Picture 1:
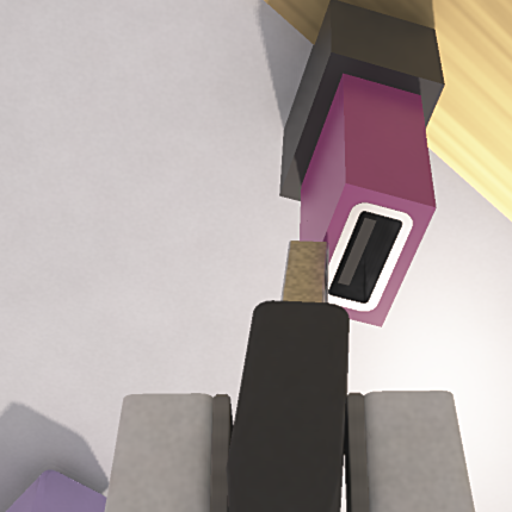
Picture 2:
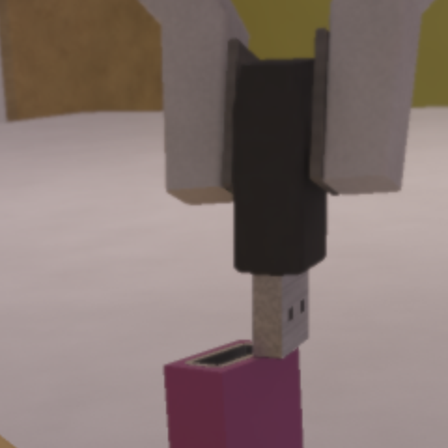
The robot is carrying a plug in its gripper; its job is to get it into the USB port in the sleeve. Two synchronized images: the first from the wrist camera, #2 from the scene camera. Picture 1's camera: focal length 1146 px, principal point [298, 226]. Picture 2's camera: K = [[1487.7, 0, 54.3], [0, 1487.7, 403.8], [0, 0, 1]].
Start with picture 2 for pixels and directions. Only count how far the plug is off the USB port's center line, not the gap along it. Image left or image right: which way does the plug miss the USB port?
Image right
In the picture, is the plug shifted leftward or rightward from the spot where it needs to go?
It's shifted rightward.
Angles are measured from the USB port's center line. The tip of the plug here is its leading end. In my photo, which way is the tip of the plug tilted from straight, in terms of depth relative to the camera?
Away from the camera
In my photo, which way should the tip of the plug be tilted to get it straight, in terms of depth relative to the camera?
Toward the camera
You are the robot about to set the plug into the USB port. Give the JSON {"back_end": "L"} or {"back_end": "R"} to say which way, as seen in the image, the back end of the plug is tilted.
{"back_end": "R"}
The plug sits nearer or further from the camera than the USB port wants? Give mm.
Further, 0.9 mm.
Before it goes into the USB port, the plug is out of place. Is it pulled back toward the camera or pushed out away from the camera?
Pushed out
